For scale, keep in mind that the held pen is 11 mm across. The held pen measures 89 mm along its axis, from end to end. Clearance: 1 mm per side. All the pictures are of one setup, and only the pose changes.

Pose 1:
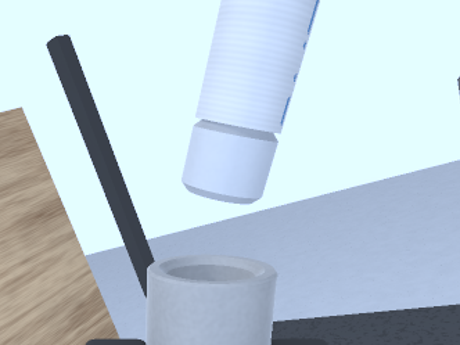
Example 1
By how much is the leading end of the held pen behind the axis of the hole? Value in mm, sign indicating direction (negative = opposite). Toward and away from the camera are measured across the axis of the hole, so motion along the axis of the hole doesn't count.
-2

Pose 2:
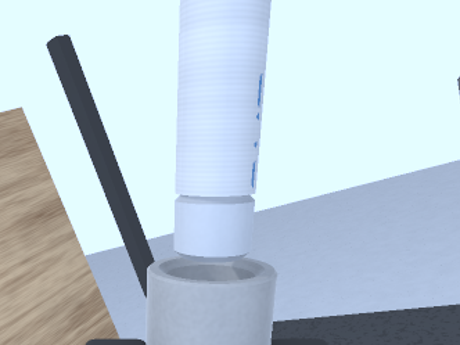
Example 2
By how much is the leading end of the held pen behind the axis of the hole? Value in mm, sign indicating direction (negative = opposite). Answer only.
0

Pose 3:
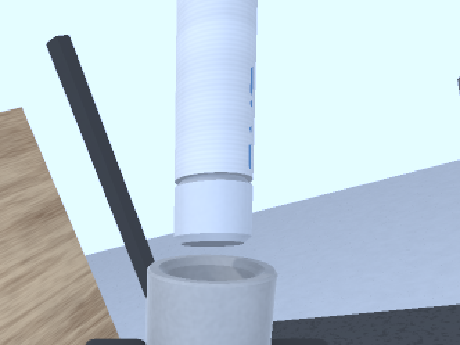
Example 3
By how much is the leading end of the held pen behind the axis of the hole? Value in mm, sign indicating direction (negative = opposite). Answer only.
0

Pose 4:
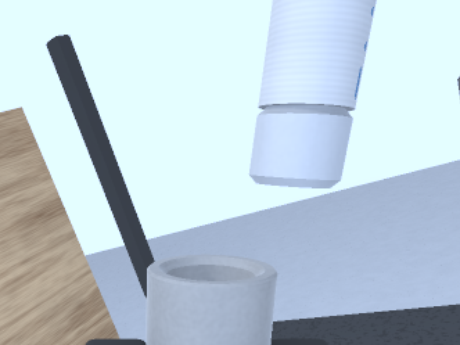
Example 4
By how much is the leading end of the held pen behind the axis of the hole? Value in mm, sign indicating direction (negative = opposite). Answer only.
-4

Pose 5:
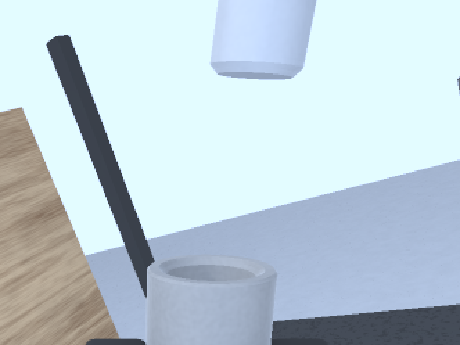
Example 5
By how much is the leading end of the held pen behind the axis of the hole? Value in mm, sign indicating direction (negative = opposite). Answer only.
-3
